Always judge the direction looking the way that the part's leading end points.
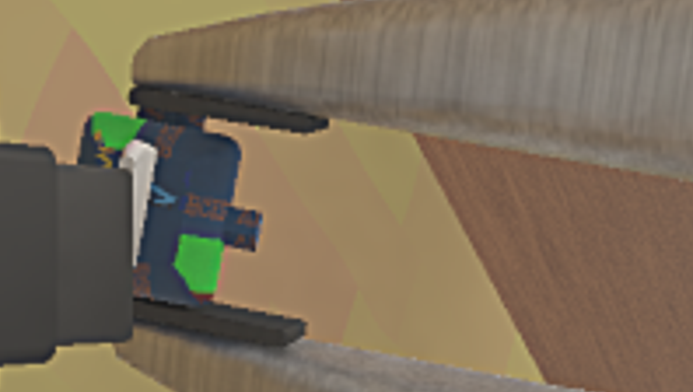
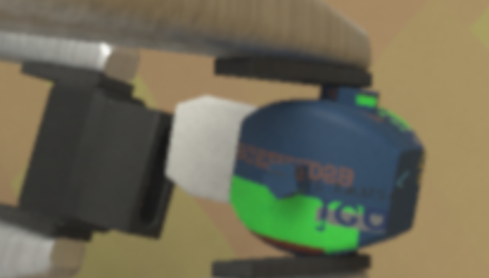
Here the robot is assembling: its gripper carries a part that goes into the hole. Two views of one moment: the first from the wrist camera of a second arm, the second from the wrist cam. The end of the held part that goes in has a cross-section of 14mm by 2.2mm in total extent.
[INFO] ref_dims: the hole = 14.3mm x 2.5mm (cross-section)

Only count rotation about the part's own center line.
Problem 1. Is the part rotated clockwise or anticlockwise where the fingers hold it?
Anticlockwise
